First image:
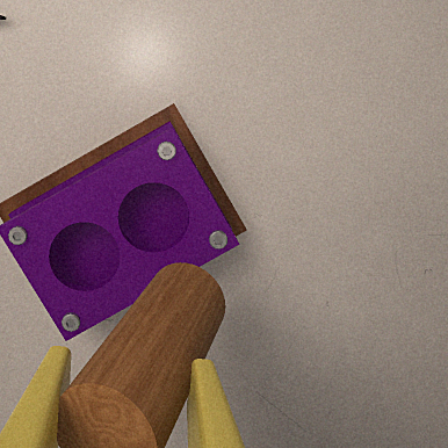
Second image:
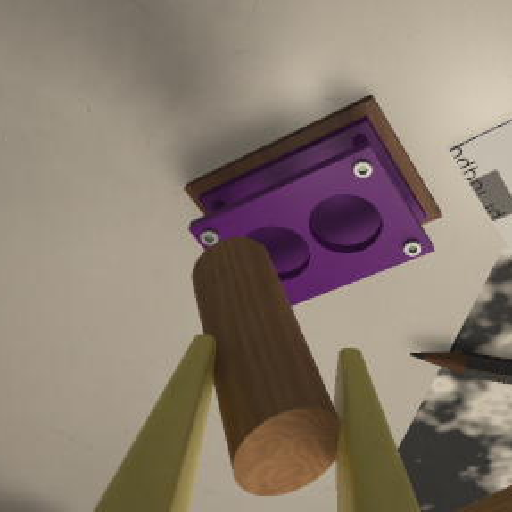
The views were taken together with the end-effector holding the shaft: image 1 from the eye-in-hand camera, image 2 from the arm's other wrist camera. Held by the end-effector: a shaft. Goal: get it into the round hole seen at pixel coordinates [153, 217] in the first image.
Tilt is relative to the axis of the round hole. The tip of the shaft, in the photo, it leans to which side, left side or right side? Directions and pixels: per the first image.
right

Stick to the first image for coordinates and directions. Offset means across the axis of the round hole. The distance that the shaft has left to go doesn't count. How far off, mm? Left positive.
-8 mm

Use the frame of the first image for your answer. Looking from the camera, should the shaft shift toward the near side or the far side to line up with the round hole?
Near side

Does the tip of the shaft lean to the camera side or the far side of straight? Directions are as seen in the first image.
It leans to the camera side, by 1.8°.
